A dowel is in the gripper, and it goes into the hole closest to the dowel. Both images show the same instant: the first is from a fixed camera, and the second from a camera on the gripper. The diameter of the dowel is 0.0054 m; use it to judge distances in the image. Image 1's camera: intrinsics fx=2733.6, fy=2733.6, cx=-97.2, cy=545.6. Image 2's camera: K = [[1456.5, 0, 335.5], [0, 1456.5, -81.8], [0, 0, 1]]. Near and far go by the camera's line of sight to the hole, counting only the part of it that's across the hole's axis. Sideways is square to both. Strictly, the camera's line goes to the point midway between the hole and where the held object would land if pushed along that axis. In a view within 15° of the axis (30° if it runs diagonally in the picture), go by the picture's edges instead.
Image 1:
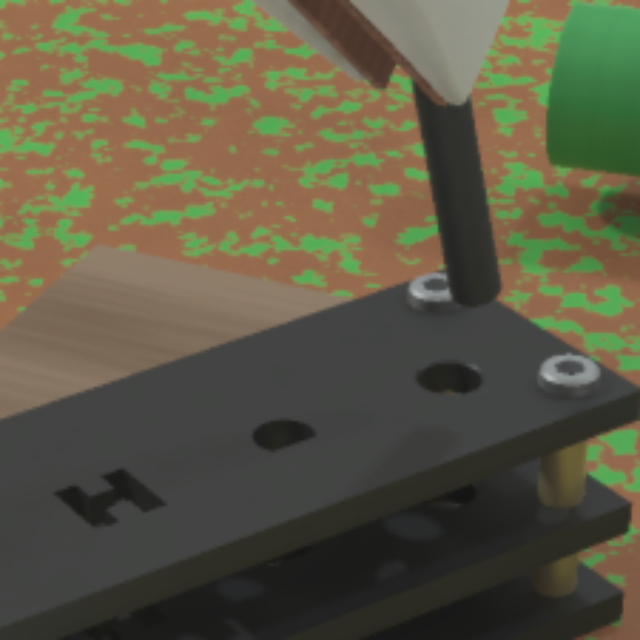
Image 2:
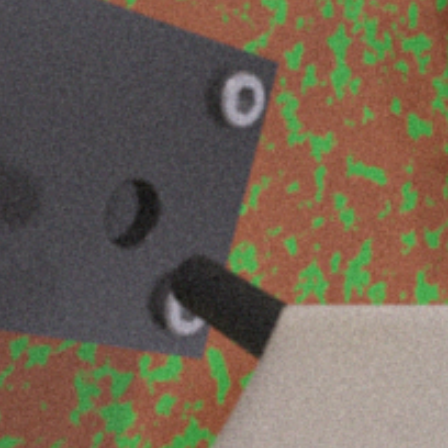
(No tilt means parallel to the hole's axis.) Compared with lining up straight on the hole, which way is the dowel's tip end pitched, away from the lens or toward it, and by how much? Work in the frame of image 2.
Away from the lens, 16°

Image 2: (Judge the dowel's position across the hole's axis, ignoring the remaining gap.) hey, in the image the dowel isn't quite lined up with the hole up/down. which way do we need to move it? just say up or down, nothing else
up

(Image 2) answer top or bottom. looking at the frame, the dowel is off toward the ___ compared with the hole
bottom

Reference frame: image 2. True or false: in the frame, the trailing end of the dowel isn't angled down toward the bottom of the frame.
False

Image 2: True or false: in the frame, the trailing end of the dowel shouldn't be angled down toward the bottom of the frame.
True

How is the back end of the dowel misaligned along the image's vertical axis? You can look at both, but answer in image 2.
Tilted down
